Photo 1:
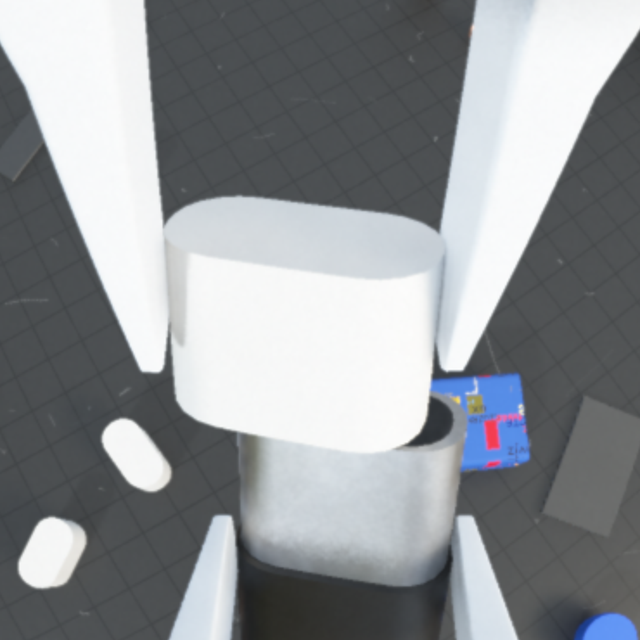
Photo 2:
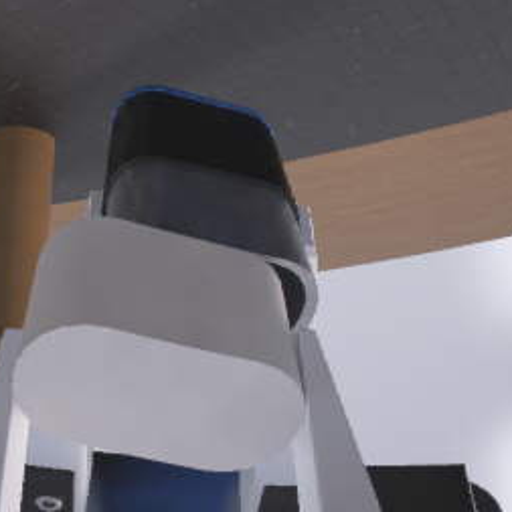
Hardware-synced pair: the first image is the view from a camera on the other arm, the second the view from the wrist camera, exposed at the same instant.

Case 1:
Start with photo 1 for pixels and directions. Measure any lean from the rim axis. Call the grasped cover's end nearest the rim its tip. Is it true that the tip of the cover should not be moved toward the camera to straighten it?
No
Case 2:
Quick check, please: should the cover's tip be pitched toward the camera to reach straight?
Yes
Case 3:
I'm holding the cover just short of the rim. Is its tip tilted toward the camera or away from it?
Away from the camera.
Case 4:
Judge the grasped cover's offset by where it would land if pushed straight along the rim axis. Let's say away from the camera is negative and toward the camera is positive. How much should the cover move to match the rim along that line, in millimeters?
+0.9 mm
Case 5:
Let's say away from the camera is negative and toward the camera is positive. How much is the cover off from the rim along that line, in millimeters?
-0.9 mm
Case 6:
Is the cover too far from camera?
Yes
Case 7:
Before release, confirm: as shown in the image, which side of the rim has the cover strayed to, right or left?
Left
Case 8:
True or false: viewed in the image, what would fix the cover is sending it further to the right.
True
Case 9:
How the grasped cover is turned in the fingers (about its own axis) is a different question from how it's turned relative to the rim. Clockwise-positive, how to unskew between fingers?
-17.0°
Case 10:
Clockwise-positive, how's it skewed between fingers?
+17.0°
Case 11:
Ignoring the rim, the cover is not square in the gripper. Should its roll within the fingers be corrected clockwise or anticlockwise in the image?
Anticlockwise
